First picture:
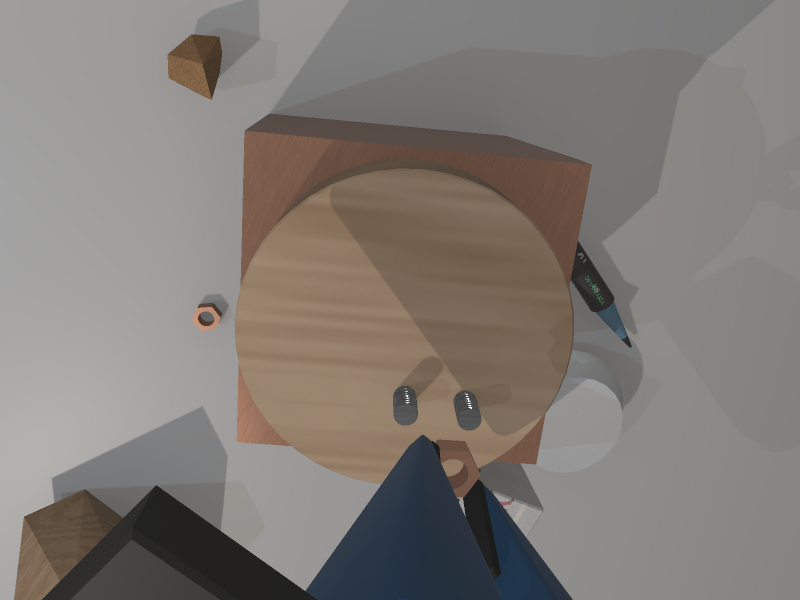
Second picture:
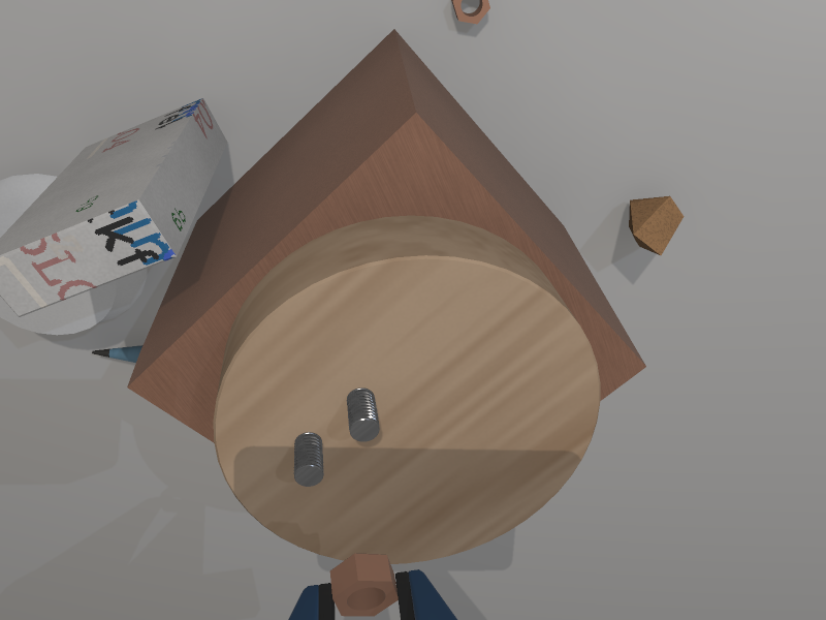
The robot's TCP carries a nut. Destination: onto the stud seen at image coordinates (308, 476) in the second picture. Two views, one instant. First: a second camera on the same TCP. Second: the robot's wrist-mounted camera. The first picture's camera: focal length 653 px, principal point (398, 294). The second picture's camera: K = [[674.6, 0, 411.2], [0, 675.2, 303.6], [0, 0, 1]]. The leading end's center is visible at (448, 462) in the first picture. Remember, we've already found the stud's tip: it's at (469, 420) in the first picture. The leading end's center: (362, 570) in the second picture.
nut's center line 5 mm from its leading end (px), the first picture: (452, 474)
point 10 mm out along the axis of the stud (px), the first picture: (475, 442)
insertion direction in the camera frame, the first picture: [-0.02, -0.31, 0.95]
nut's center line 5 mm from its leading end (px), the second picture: (366, 598)
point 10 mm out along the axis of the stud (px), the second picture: (309, 514)
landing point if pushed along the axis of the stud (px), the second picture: (352, 463)
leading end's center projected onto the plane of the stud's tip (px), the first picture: (438, 402)
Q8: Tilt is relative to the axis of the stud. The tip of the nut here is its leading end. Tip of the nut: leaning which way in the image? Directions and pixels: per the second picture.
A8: Left
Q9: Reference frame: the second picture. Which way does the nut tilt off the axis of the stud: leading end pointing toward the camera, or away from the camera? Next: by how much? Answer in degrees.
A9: toward, 5.8 degrees
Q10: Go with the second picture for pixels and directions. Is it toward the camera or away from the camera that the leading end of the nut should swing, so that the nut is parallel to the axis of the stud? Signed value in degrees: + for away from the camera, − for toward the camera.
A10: 5.8
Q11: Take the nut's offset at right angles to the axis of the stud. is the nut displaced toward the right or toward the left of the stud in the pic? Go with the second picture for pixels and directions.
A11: toward the right
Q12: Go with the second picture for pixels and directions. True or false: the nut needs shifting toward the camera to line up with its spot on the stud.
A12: False
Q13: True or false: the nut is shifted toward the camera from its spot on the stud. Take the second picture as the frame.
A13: True
